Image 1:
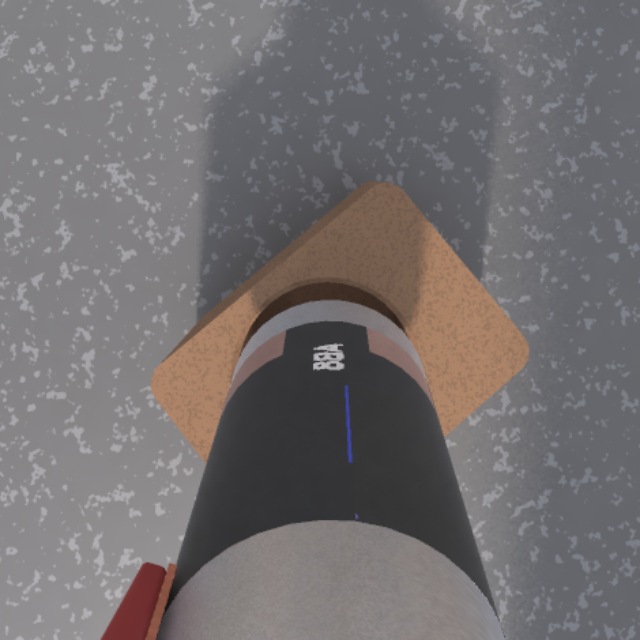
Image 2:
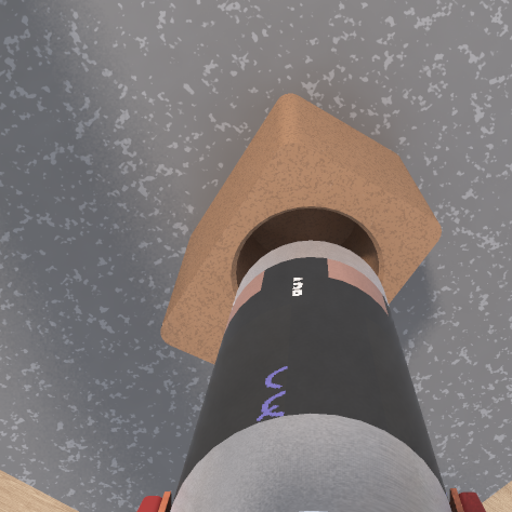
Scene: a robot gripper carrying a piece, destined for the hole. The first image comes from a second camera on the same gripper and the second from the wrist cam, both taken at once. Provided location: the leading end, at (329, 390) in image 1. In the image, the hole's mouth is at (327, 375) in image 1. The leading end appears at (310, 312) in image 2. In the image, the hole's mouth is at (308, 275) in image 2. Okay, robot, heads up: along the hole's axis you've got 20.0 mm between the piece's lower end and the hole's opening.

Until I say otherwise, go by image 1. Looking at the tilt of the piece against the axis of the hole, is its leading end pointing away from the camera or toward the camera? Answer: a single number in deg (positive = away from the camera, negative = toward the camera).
-11

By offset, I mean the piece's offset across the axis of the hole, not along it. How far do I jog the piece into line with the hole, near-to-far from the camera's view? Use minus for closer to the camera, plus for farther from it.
+1.8 mm

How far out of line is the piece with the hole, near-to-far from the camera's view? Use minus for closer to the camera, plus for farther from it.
-1.8 mm
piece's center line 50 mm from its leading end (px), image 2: (310, 406)
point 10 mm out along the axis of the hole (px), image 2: (309, 290)
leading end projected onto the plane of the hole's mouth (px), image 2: (308, 279)
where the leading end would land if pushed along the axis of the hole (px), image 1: (329, 369)
